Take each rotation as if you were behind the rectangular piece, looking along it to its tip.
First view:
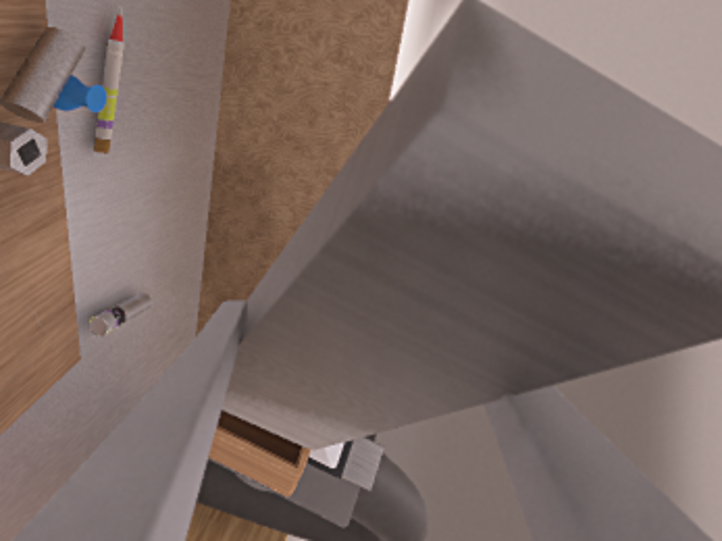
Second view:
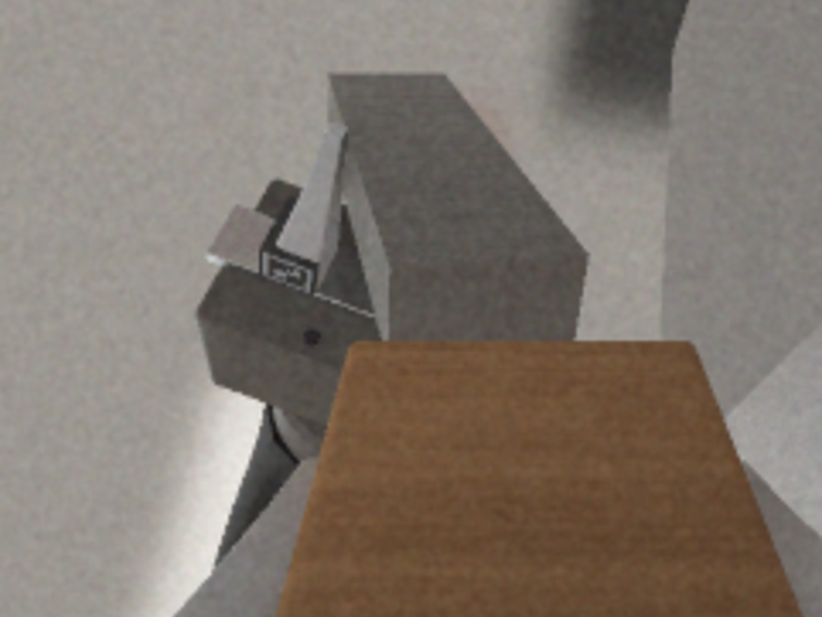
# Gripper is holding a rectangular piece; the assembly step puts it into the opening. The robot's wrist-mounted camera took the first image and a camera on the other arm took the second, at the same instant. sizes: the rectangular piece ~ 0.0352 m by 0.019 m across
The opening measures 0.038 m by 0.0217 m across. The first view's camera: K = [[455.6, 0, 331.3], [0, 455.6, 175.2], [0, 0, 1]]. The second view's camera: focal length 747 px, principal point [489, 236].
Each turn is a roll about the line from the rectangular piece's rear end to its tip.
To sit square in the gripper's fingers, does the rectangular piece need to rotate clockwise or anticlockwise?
Anticlockwise
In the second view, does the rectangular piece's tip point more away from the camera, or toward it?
Toward
